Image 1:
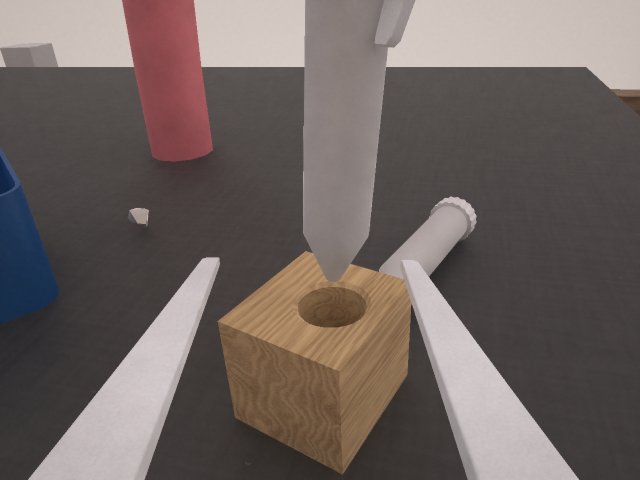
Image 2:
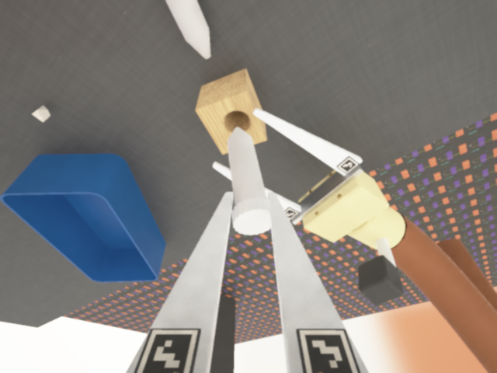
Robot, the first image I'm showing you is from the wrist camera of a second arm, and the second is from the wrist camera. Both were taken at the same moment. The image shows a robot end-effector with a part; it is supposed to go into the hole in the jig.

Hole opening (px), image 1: (331, 302)
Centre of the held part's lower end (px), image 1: (333, 277)
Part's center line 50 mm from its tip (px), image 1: (340, 153)
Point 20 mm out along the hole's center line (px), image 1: (330, 258)
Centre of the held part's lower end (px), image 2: (237, 129)
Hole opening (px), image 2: (237, 123)
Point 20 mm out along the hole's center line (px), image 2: (236, 135)
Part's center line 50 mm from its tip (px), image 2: (243, 164)
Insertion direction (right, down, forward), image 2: [-0.03, -0.72, 0.69]
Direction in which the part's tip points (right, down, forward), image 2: [-0.16, -0.71, 0.68]
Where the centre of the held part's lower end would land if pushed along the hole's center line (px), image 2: (237, 123)
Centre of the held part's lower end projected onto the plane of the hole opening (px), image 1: (334, 302)
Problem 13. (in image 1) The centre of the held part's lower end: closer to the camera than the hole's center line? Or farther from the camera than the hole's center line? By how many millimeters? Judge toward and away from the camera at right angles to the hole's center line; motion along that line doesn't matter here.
0.0 mm
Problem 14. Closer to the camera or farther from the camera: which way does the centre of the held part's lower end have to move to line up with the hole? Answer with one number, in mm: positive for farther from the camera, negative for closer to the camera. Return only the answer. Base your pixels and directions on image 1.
0.0
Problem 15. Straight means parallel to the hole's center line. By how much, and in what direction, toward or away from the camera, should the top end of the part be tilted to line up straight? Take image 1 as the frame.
5.7° away from the camera
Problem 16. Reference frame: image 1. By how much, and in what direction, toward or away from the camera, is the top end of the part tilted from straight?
5.7° toward the camera
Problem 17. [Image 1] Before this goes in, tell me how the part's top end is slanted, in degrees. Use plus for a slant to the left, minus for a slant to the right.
-4.2°
